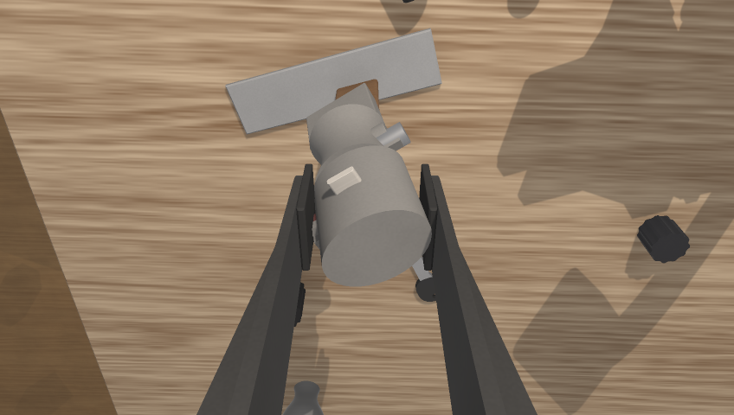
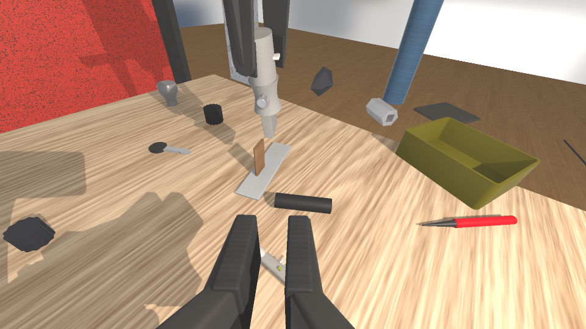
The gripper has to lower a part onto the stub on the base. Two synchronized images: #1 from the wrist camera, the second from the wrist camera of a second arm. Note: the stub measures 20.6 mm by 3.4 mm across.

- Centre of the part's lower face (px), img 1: [340, 108]
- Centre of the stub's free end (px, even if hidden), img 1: [355, 118]
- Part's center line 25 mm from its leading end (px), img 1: [348, 139]
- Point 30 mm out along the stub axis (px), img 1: [353, 152]
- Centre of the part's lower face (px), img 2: [271, 129]
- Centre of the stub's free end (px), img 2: [258, 143]
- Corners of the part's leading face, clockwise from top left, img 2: [269, 121], [277, 122], [273, 138], [264, 138]
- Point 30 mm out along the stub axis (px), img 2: [257, 117]
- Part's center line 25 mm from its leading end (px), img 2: [267, 107]
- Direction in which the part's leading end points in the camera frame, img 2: [0.05, 0.69, 0.72]
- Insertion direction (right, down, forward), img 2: [-0.06, 0.76, 0.65]
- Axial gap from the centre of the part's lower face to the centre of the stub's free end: 19.3 mm
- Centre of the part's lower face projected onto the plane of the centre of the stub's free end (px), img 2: [271, 145]
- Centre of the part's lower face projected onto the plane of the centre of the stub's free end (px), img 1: [342, 90]
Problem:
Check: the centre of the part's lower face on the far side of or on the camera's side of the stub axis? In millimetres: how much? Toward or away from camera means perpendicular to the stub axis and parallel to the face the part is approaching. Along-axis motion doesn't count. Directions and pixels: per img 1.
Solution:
12.0 mm to the camera's side
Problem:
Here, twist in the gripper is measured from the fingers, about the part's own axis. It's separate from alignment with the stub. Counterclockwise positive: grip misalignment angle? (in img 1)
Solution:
+29°
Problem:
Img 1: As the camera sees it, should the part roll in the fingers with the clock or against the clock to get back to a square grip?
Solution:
with the clock
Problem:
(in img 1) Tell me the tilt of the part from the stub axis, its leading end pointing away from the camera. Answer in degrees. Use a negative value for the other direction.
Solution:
-1
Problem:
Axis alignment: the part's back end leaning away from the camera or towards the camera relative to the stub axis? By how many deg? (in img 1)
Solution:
1 degree away
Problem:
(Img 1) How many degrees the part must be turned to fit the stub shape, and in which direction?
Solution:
14° clockwise
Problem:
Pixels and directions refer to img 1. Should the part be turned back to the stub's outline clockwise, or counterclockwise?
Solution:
clockwise
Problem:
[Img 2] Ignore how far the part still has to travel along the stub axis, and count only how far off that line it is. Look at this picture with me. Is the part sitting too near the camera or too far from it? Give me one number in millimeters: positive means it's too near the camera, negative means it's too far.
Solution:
+4.5 mm
